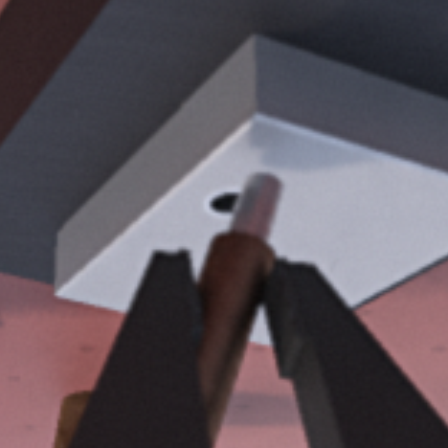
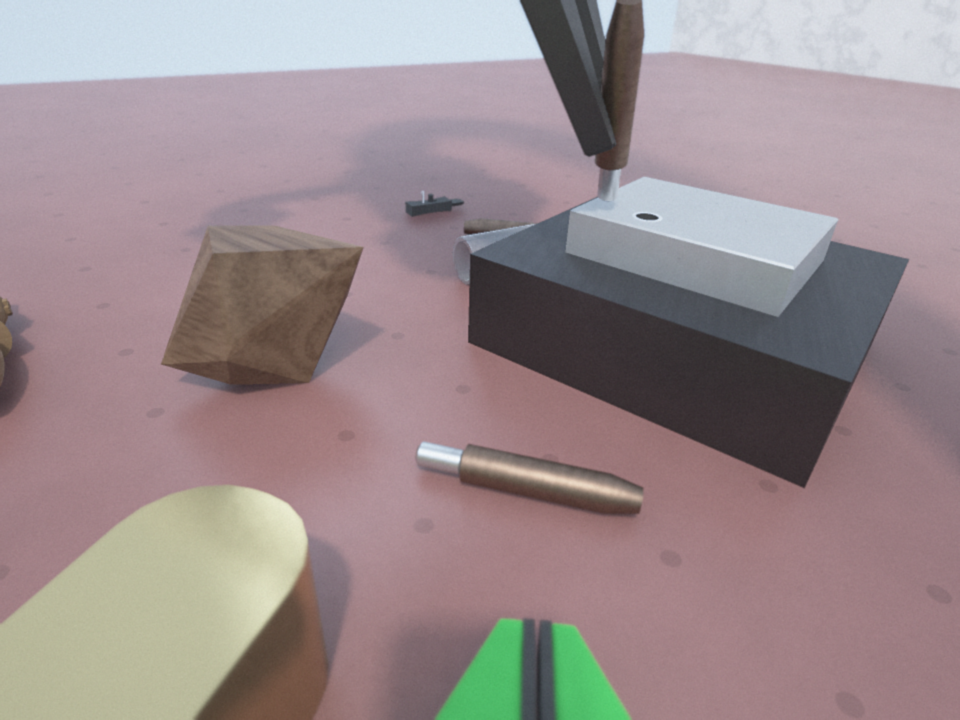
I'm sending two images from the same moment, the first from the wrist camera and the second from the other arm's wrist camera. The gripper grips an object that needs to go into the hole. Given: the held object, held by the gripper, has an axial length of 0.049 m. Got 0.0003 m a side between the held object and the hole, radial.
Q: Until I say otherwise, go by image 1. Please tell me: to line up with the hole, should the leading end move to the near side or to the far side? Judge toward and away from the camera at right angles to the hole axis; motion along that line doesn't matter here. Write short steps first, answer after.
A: Image 1: leading end at [266, 180], hole at [231, 203]
Image 2: leading end at [607, 197], hole at [647, 216]
Let g be the gap along the axis, d the offset away from image 1's camera, and s the offset to the right in image 1
s ≈ 4.7 mm
In image 1 it looks -2.6 mm out along the axis: 0.86 g + 0.51 d - 0.01 s = -2.6
In image 2 it looks -11.5 mm across the axis (right is positive): 0.97 d - 0.24 s = -11.5
Solving: g = 3.4 mm, d = -10.7 mm
Final answer: far side
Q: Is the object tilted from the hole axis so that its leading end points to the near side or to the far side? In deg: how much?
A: 5° to the far side
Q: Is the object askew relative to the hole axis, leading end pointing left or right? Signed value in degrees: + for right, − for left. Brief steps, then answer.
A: Leading end at [266, 180]
20 mm back along its center line: [222, 309]
If it were straight, that would be at [271, 320]
The difference has a component of 48.5 px left
At about 8.29 px/mm, that's 48.5 / 8.29 = 5.9 mm
Its tail end leans asin(5.9 / 20) = 17° that way, so its leading end points right
Final answer: +17
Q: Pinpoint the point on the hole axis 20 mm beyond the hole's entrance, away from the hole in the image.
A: [234, 331]
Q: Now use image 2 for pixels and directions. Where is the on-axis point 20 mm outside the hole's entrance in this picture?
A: [661, 139]
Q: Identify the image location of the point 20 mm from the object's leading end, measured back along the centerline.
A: [614, 128]
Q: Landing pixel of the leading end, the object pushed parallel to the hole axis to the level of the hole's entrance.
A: [605, 209]
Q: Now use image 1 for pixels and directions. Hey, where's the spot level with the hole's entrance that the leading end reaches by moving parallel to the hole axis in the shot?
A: [265, 159]
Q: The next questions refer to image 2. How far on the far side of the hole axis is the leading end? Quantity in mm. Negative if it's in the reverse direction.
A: +2.4
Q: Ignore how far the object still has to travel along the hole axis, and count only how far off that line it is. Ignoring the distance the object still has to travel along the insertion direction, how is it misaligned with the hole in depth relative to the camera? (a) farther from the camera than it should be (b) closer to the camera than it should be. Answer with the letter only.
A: a
